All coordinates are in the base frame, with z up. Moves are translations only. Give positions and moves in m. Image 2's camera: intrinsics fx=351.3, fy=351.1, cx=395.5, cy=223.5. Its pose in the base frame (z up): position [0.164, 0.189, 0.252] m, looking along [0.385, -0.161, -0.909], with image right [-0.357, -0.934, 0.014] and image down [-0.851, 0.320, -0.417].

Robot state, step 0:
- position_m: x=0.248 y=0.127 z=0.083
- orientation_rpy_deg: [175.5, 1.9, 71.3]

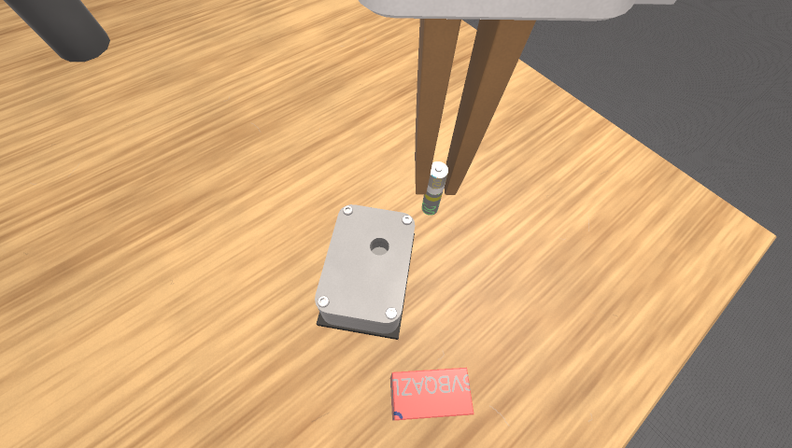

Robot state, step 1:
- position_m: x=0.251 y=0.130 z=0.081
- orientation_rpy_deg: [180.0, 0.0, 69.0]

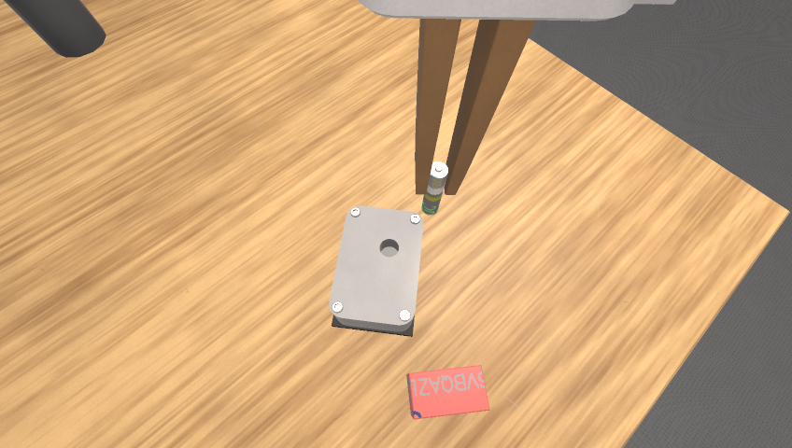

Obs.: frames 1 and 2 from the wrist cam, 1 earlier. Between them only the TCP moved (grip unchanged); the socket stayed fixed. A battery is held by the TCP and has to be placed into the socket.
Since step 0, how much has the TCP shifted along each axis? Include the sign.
x=0.003 y=0.003 z=-0.002
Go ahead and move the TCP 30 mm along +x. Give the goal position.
x=0.281 y=0.130 z=0.081
